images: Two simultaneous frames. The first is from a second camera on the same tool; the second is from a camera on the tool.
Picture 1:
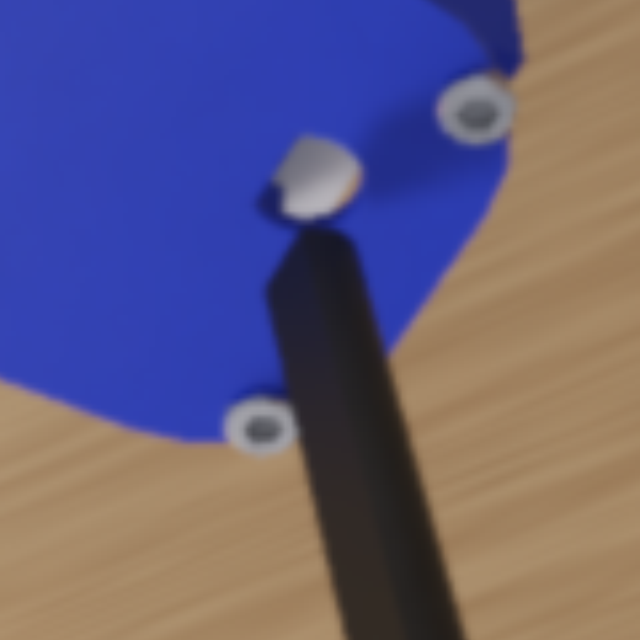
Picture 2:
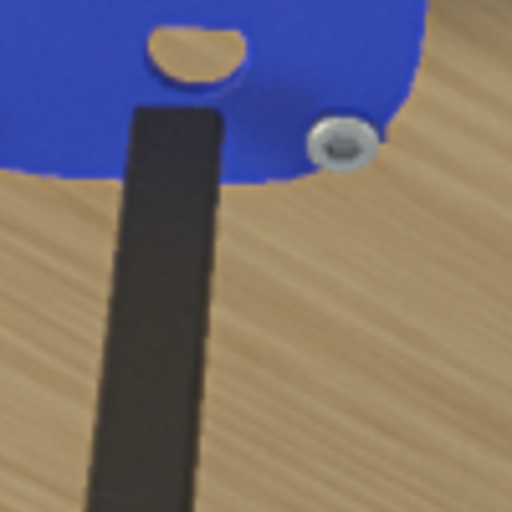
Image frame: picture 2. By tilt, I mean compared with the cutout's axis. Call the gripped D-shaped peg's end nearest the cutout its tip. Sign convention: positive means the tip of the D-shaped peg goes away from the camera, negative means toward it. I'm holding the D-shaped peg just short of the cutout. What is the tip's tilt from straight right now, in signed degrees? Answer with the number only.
-12

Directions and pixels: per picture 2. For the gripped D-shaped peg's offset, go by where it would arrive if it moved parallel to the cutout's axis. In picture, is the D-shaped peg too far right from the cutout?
No

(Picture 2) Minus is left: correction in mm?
1.1 mm

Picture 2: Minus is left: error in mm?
-1.1 mm
